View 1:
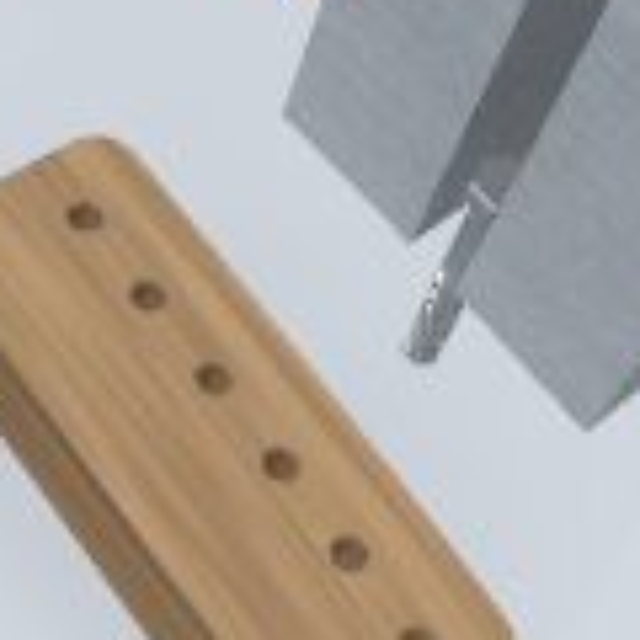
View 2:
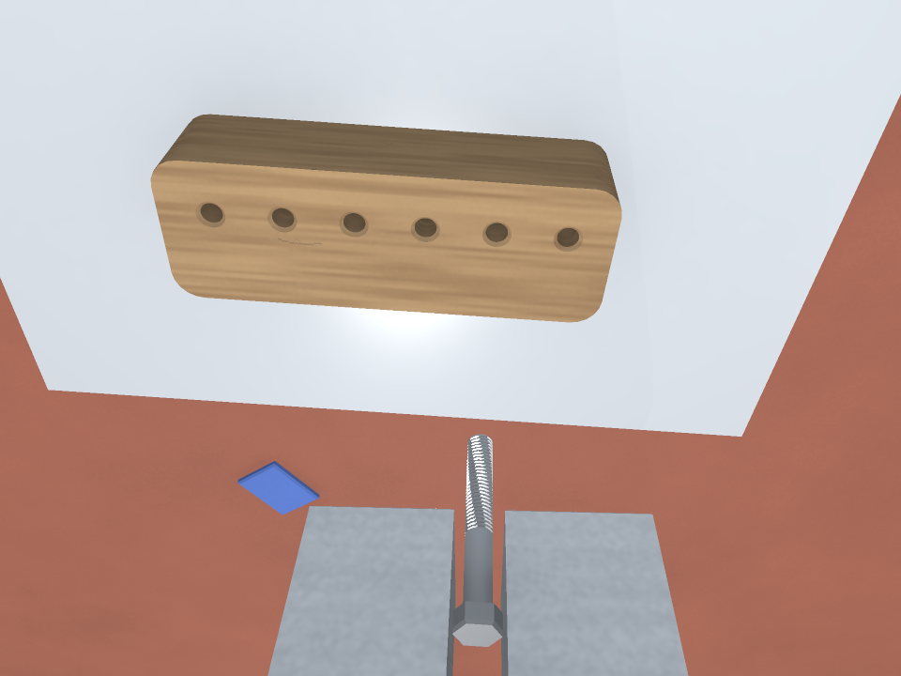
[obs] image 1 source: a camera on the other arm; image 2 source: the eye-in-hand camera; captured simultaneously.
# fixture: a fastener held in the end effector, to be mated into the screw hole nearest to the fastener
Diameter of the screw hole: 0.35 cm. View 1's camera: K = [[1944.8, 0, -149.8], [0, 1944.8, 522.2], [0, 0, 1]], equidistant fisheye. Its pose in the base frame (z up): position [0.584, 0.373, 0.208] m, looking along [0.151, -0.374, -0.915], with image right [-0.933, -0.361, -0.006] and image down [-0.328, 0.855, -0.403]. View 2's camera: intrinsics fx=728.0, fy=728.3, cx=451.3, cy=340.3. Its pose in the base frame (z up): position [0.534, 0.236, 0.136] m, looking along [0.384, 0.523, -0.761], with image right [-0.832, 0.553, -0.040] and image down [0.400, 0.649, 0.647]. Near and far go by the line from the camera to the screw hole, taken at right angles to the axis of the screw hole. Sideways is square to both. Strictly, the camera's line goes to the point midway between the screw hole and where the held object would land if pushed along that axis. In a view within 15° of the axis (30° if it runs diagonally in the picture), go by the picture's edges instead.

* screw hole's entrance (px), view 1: (351, 551)
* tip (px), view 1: (419, 350)
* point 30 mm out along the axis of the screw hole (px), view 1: (431, 411)
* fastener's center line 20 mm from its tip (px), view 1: (489, 213)
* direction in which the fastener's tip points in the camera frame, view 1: [0.01, 0.40, 0.92]
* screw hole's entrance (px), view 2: (496, 234)
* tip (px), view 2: (480, 441)
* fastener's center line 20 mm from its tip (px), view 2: (477, 596)
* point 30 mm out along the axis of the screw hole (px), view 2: (498, 361)
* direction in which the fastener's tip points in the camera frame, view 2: [0.04, -0.65, 0.76]
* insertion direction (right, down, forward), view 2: [0.04, -0.65, 0.76]
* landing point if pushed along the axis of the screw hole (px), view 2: (482, 251)
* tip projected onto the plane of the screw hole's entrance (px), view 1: (313, 552)

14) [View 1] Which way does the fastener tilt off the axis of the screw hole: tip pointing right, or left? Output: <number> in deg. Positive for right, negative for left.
0.0

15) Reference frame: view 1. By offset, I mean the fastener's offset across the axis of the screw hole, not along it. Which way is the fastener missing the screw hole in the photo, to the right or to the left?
It's missing it to the left.

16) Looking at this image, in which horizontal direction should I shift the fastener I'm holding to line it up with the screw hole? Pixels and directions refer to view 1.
To the right.

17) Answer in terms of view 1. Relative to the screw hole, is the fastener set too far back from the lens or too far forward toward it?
Too far forward toward the lens, 2.1 mm.

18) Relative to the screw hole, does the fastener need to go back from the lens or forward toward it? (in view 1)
Back from the lens, 2.1 mm.
